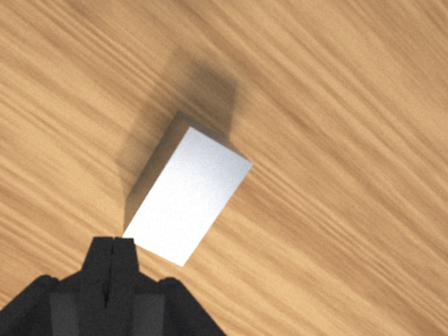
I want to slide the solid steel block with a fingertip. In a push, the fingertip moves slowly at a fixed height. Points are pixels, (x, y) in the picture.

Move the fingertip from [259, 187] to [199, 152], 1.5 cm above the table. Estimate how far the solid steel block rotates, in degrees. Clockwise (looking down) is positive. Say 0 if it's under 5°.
-45
